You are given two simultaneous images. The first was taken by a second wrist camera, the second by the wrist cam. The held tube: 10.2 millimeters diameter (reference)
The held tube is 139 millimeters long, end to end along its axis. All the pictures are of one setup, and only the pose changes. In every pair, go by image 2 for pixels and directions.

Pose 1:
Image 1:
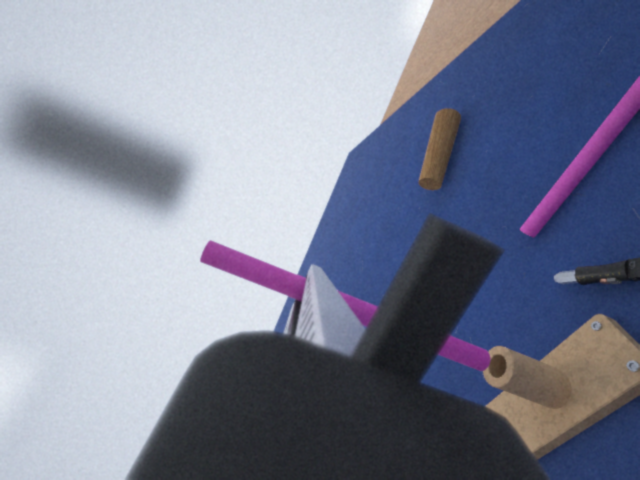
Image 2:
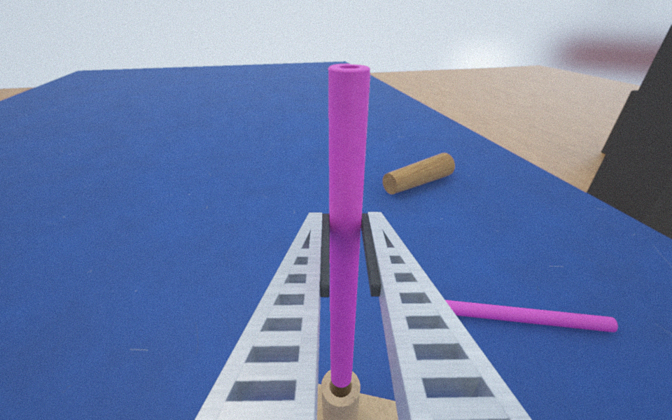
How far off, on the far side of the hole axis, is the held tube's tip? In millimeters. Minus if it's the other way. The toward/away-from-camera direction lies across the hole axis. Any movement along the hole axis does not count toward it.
0
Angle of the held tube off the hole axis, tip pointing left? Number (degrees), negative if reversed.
0
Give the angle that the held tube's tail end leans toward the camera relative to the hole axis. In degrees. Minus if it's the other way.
0

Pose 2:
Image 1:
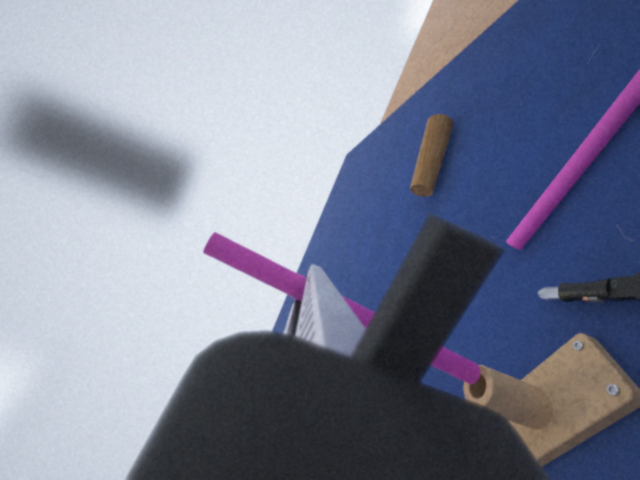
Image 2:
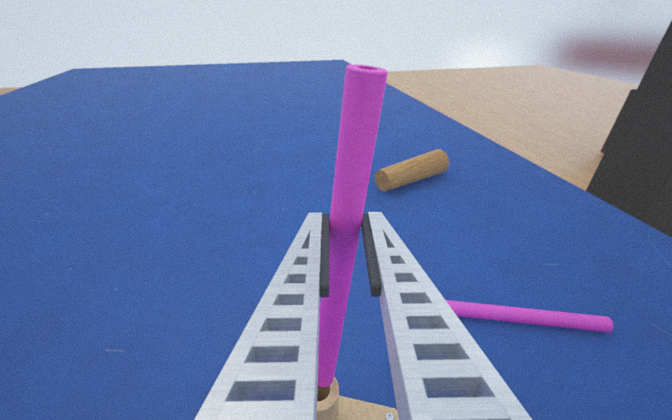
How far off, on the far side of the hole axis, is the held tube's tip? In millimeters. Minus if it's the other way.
5
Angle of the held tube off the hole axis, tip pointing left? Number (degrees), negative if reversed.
6
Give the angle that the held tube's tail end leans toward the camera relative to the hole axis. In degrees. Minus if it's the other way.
1

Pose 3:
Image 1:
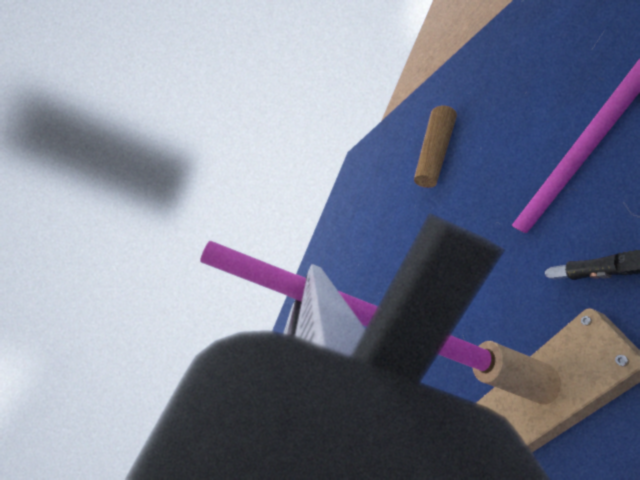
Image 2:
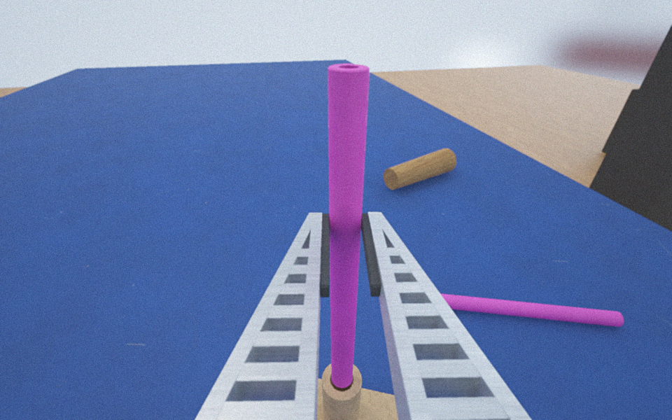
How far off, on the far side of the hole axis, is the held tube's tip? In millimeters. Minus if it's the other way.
0
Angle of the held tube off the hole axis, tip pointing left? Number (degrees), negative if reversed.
0
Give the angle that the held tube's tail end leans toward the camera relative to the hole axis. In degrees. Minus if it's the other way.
0

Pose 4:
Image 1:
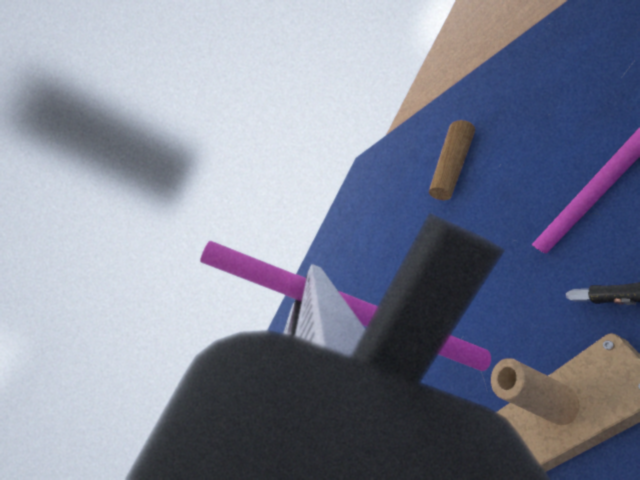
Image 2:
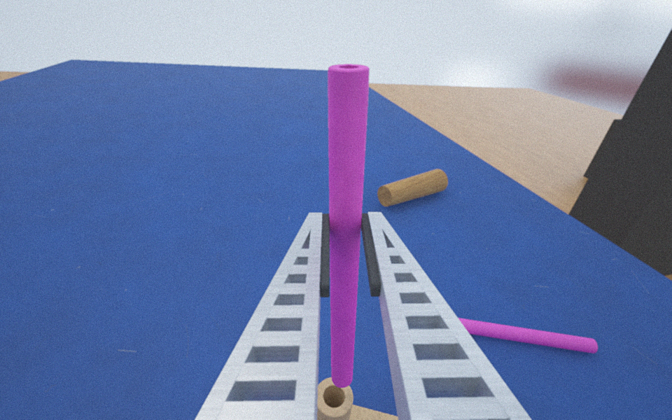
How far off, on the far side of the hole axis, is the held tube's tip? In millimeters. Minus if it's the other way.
1
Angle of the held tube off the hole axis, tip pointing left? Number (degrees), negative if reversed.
-4
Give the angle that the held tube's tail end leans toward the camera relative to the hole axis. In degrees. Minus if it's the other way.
2

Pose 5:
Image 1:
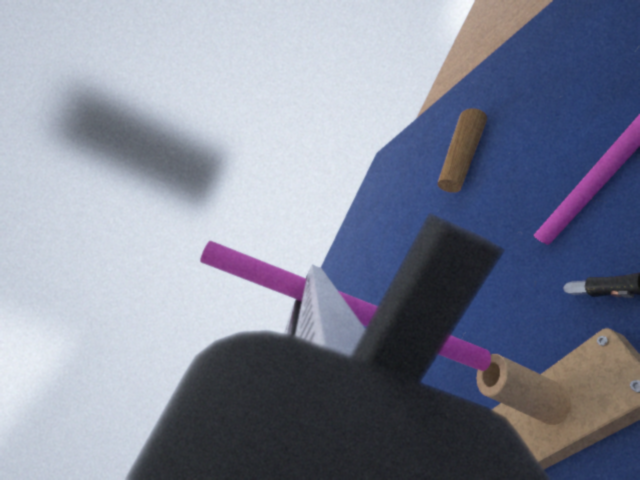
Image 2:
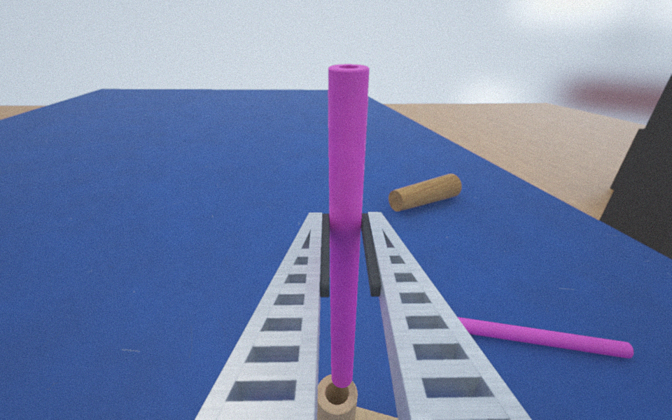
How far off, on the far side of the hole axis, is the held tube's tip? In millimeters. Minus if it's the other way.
6
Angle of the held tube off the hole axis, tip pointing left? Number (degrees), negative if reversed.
-1
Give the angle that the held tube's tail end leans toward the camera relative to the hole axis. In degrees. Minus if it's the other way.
5

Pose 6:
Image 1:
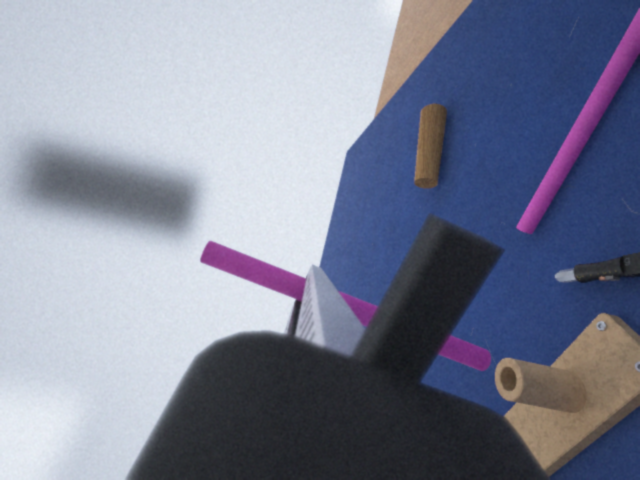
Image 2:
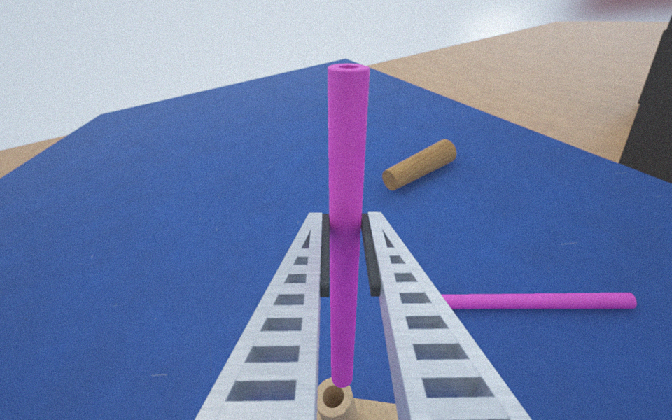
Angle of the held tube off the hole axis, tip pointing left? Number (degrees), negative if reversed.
9
